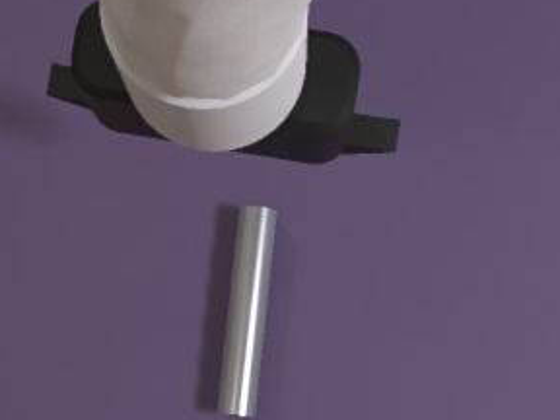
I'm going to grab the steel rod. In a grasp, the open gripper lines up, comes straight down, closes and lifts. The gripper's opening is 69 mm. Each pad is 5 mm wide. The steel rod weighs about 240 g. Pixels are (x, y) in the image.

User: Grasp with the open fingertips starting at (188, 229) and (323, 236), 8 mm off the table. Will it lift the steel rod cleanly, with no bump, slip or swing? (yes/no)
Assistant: yes
